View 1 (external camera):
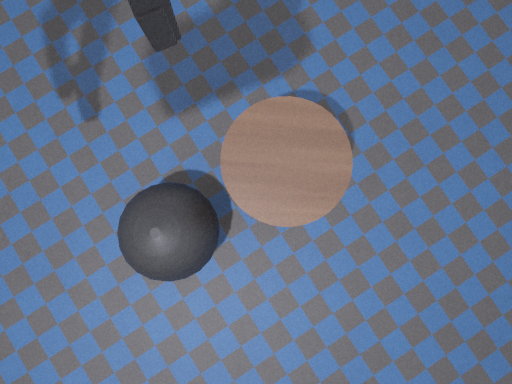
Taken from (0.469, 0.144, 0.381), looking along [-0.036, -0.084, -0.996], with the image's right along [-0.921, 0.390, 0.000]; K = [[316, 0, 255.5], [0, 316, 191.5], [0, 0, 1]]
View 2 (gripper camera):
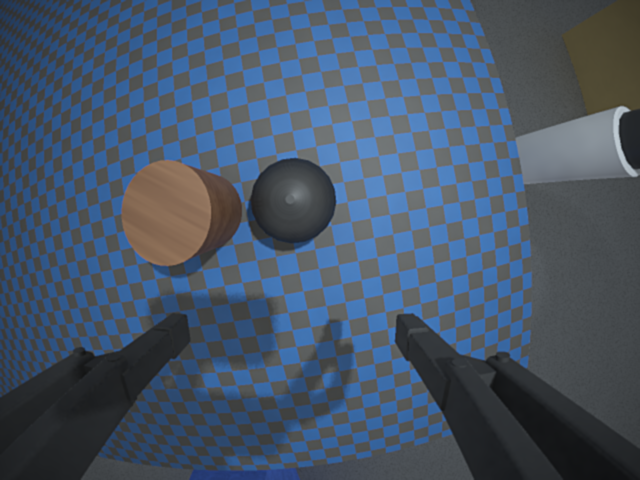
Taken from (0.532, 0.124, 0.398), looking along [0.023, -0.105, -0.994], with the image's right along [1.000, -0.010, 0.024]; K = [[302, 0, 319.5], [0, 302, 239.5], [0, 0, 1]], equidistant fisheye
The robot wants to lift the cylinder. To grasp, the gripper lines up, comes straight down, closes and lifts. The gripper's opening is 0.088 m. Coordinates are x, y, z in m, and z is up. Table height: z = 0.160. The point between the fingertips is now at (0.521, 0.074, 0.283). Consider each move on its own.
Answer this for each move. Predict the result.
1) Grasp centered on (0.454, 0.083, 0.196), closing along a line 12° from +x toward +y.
The fingers miss it, and close on air.
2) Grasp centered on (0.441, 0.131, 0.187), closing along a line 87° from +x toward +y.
It's held firmly, and lifts cleanly.
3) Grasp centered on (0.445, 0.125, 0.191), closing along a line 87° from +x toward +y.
It's held firmly, and lifts cleanly.
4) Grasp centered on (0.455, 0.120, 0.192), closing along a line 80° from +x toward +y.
It's held firmly, and lifts cleanly.
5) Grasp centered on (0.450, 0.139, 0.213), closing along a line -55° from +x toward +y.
It's held firmly, and lifts cleanly.
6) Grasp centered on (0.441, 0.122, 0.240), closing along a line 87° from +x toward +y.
The fingers miss it, and close on air.
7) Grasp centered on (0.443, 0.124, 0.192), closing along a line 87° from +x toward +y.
It's held firmly, and lifts cleanly.
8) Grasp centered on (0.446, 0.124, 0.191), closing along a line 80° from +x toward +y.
It's held firmly, and lifts cleanly.
